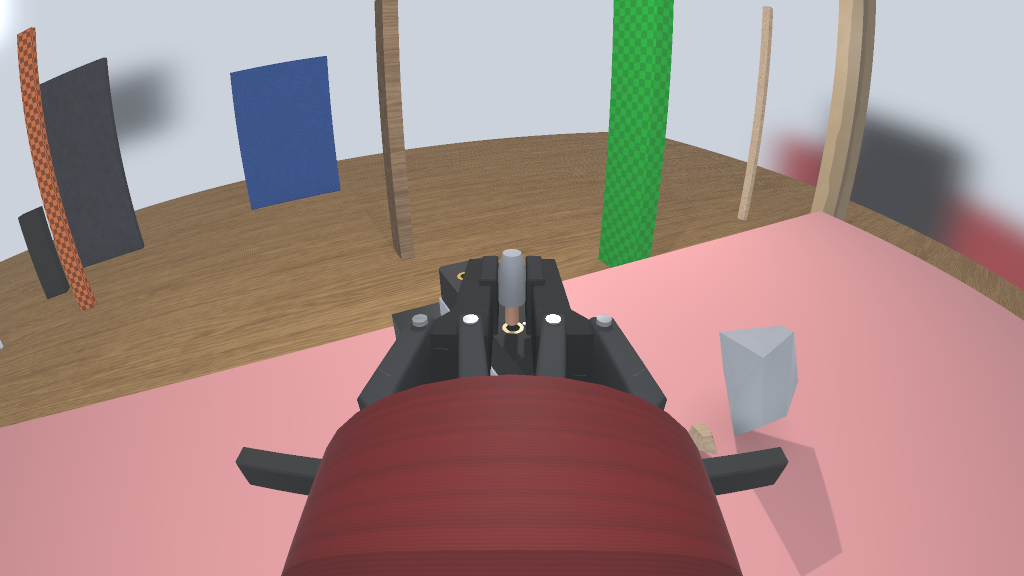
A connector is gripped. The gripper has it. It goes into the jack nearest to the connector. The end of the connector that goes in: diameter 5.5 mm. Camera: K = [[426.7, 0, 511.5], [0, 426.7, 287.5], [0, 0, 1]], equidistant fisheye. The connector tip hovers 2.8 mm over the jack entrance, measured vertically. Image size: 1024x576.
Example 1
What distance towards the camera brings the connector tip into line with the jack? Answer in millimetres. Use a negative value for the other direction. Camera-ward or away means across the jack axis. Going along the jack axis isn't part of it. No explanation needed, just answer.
-1
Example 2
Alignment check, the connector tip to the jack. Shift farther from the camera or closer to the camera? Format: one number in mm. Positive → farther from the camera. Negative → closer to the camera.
1
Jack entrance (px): [513, 327]
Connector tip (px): [511, 323]
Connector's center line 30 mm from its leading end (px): [511, 256]
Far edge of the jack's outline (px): [513, 323]
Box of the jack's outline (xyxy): [506, 323, 519, 331]
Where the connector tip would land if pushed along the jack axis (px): [511, 328]
